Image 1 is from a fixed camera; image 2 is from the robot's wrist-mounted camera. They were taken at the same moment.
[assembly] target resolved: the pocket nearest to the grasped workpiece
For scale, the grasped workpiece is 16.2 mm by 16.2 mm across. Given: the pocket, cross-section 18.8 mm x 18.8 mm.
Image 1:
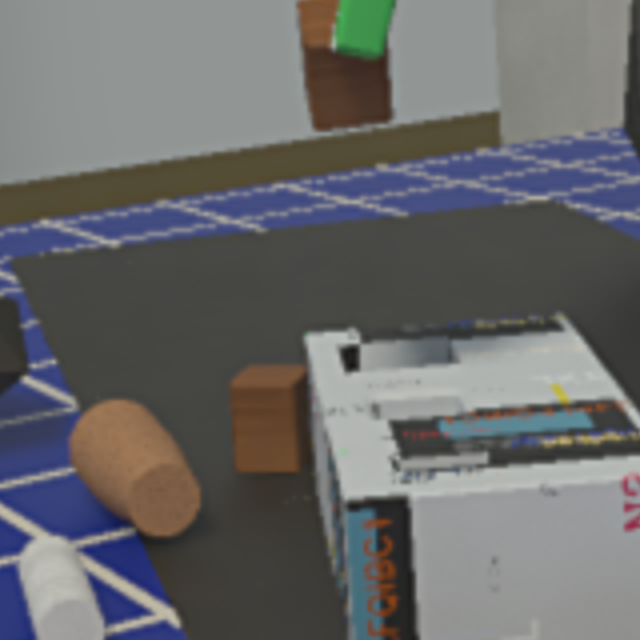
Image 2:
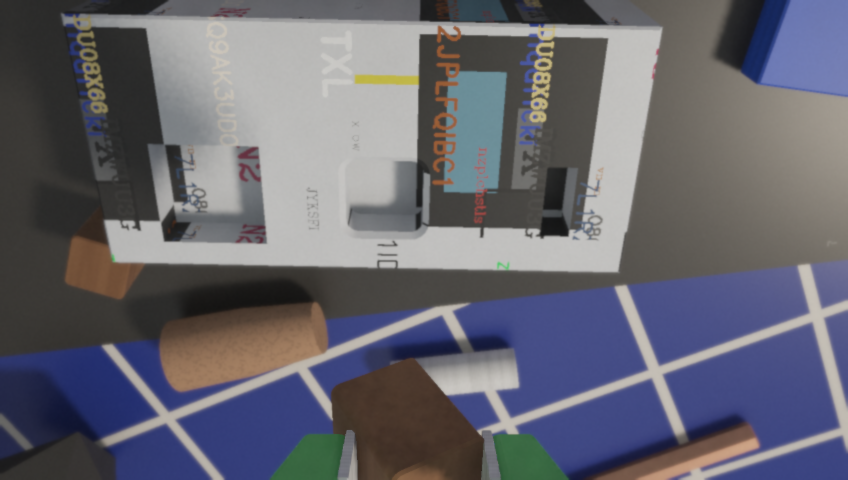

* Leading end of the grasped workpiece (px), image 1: (348, 104)
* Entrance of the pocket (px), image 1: (417, 403)
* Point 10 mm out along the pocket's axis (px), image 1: (414, 355)
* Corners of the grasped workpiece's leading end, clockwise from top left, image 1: (306, 86), (381, 76), (392, 123), (315, 133)
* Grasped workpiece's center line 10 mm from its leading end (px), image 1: (345, 64)
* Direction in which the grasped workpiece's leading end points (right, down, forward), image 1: [0.07, 0.79, 0.61]
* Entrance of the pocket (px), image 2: (384, 199)
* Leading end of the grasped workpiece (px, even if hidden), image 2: (374, 404)
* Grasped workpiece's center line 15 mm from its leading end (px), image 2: (417, 463)
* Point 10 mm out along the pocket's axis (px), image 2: (382, 217)
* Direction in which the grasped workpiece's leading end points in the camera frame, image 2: [-0.50, -0.47, 0.73]
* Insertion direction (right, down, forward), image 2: [0.01, -0.48, 0.87]
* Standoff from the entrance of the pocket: 62 mm
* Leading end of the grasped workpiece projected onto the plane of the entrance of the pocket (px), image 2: (388, 236)
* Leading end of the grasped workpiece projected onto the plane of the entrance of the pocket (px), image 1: (368, 409)
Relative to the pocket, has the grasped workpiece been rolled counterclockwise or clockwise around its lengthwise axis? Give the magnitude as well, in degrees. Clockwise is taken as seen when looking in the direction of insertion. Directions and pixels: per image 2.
Counterclockwise, 1 deg
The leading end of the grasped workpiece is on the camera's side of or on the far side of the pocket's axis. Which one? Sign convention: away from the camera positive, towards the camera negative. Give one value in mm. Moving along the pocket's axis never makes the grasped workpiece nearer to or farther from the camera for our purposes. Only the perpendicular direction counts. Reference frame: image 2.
10
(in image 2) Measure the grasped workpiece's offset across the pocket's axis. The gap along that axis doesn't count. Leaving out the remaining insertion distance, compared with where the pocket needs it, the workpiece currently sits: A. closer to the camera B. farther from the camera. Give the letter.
B
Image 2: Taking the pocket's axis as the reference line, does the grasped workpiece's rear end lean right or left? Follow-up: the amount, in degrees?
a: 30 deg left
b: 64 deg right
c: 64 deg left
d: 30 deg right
d
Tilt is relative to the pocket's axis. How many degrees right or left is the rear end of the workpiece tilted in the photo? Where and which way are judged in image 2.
30° right.
